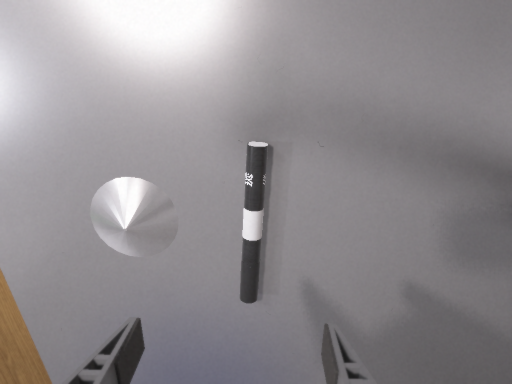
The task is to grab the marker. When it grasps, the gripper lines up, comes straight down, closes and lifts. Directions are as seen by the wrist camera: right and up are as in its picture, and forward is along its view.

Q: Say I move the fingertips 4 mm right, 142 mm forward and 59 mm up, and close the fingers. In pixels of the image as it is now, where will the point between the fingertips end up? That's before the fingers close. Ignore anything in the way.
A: (250, 179)

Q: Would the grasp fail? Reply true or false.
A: false

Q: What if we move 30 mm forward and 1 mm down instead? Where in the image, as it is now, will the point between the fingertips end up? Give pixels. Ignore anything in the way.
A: (237, 309)

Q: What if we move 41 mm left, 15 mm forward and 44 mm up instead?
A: (128, 205)

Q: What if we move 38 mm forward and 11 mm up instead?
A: (238, 275)

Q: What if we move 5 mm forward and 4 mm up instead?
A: (233, 319)

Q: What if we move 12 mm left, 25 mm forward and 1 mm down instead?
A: (208, 311)

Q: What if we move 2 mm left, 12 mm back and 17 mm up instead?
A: (223, 297)
